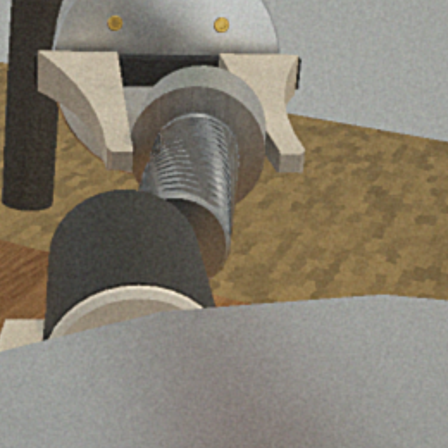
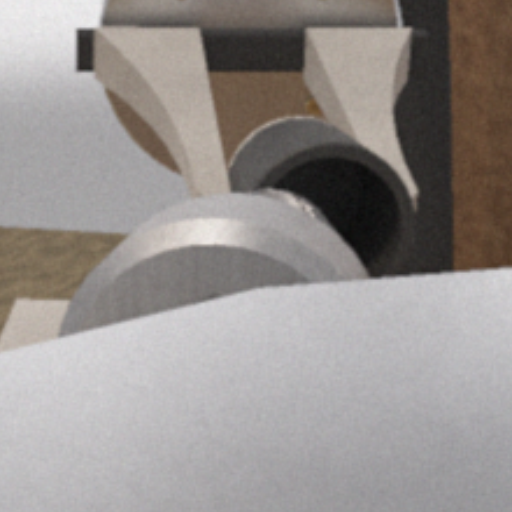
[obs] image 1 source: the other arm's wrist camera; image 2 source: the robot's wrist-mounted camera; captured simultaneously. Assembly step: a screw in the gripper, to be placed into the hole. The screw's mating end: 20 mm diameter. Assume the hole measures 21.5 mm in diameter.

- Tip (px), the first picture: (176, 243)
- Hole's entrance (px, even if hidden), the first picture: (123, 258)
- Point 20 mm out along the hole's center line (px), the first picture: (118, 214)
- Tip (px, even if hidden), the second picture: (269, 256)
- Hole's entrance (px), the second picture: (330, 228)
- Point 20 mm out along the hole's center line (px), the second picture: (353, 255)
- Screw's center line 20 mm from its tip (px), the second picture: (257, 284)
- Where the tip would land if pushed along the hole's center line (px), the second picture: (261, 241)
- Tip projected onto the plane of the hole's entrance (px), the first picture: (182, 269)
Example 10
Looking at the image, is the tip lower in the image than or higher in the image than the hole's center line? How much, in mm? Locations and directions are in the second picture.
Lower, 2.0 mm
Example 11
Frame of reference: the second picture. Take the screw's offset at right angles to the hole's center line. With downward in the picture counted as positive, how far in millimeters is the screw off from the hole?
+2.0 mm
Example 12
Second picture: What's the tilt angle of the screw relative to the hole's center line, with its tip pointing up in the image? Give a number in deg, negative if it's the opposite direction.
-1
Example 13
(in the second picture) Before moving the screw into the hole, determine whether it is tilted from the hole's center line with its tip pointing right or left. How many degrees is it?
Right, 11°
